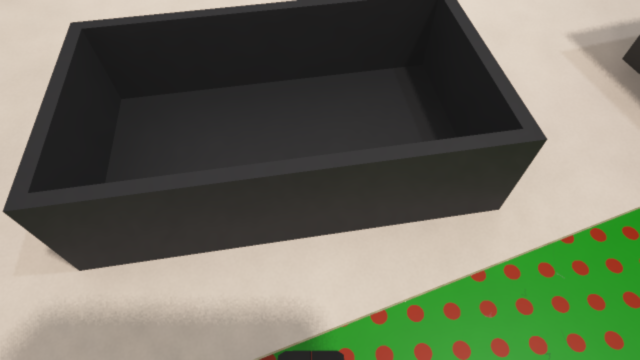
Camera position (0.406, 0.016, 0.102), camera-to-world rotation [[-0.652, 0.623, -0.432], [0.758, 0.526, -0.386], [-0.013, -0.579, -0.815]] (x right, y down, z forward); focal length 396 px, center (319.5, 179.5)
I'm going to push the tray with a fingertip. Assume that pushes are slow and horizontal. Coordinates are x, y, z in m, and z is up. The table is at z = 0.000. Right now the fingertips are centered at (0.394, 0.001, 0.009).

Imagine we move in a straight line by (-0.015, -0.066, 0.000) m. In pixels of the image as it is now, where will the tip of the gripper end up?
(177, 162)

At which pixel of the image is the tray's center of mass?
(282, 124)

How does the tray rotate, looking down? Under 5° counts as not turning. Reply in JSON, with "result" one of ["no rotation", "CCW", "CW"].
{"result": "CW"}
